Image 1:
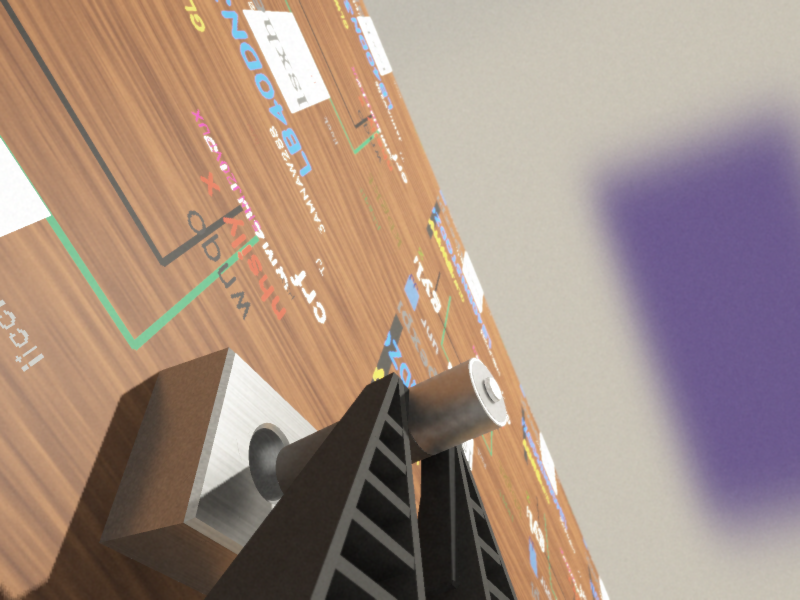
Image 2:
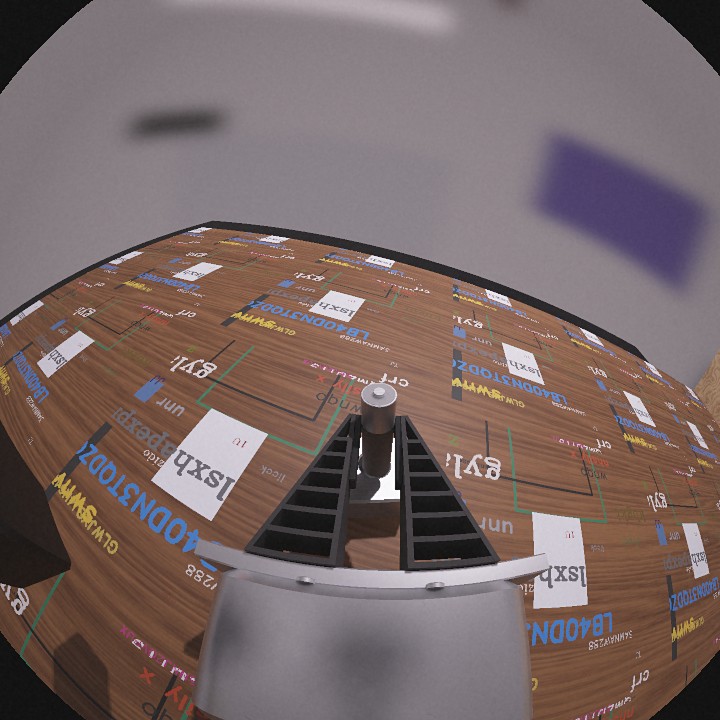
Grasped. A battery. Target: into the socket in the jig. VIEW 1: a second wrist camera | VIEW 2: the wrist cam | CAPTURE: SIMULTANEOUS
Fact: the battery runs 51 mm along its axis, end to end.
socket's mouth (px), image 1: (273, 462)
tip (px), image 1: (296, 476)
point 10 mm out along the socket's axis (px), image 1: (309, 453)
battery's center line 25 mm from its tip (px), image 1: (385, 436)
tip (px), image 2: (376, 465)
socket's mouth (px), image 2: (374, 464)
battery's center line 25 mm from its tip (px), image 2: (377, 435)
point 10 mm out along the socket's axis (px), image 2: (378, 454)
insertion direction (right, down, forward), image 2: [-0.17, 0.78, 0.60]
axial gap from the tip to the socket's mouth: 8 mm
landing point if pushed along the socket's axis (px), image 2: (373, 473)
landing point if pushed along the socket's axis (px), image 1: (266, 483)

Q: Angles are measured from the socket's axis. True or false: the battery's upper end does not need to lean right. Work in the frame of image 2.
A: false

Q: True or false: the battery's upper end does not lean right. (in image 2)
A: true

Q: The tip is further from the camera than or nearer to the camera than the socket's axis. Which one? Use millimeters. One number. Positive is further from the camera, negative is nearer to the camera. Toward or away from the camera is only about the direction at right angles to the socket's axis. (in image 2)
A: -6

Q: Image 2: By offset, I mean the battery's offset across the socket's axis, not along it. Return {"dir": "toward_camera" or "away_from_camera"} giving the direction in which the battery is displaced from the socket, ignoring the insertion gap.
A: {"dir": "toward_camera"}
